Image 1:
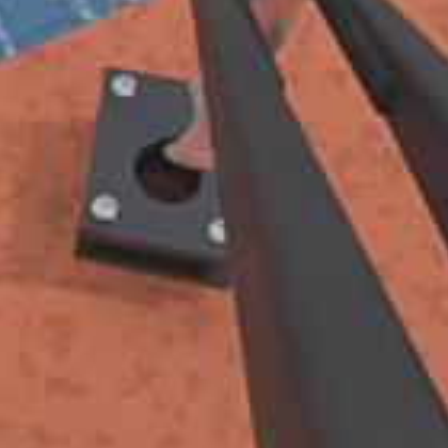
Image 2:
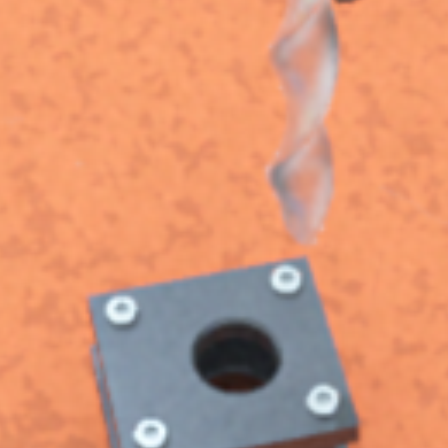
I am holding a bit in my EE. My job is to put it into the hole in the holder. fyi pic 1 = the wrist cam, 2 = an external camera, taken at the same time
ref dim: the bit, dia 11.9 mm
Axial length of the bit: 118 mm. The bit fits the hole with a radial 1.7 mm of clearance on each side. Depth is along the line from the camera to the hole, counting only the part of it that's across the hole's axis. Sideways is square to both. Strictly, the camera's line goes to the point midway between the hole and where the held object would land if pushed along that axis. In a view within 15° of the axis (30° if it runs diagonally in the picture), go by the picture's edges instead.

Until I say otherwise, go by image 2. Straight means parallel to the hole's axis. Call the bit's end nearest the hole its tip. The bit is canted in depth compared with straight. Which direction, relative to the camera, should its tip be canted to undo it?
Away from the camera

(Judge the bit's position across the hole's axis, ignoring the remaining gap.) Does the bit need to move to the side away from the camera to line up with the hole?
No

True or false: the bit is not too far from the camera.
False

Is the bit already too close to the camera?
No

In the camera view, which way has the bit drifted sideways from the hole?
To the right
